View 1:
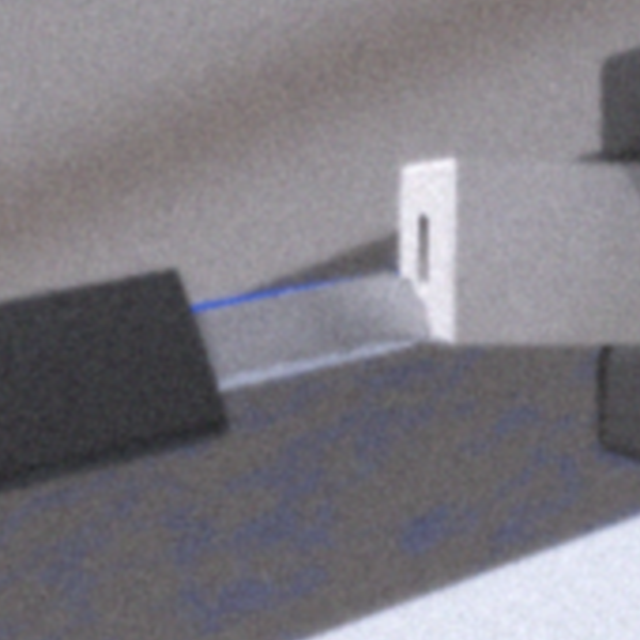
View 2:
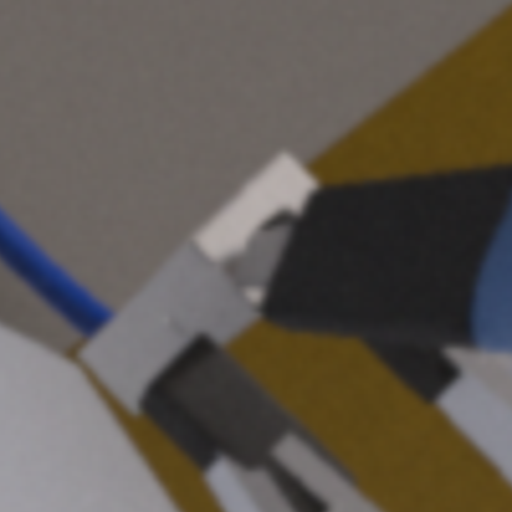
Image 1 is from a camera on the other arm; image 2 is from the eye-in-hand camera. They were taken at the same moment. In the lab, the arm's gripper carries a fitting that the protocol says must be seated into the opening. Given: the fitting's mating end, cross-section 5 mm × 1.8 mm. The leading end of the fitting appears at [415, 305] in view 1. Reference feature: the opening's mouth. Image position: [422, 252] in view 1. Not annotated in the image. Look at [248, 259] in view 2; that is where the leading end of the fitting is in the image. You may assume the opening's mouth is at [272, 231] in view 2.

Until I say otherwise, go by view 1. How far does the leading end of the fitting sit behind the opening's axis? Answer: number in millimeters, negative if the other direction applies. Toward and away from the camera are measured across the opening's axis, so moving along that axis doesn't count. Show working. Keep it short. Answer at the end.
View 1: tip at [415, 305], opening at [422, 252]
View 2: tip at [248, 259], opening at [272, 231]
Let g be the gap along the axis, d the offset away from view 1's camera, and s the offset downward in view 1
s ≈ 3.4 mm
In view 1 it looks 0.4 mm out along the axis: 0.92 g + 0.38 d - 0.01 s = 0.4
In view 2 it looks 0.4 mm across the axis (down is positive): -1.0 d + 0.03 s = 0.4
Solving: g = 0.6 mm, d = -0.3 mm
=> -0.3
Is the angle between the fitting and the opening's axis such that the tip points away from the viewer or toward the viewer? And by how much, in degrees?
10 degrees away
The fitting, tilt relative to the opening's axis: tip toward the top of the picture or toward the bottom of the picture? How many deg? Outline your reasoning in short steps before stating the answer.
Tip at [415, 305]
20 mm back along its center line: [130, 368]
If it were straight, that would be at [109, 305]
The difference has a component of 61.1 px toward the bottom of the picture
At about 16.68 px/mm, that's 61.1 / 16.68 = 3.7 mm
Its rear end leans asin(3.7 / 20) = 11° that way, so its tip points toward the top of the picture
=> 11 degrees up
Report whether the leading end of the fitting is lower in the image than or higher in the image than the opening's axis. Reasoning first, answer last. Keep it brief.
Tip at [415, 305], opening at [422, 252]
Gap along the axis ≈ 0.6 mm
Pushed straight in, it lands at [424, 305]
Its miss has a component of 52.7 px toward the bottom of the picture
Scale that way ≈ 15.58 px/mm
Offset = 52.7 / 15.58 = 3.4 mm
=> lower
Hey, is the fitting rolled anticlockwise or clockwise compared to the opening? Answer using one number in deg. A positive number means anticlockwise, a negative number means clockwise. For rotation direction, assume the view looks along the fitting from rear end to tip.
23
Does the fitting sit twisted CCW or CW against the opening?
It sits twisted 23° CCW.
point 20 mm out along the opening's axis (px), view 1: [118, 249]
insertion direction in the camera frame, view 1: [0.96, 0.00, 0.27]
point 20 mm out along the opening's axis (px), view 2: [351, 159]
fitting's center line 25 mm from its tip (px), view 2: [341, 258]
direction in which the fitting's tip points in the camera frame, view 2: [-0.15, -0.04, 0.99]
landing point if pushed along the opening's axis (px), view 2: [246, 261]
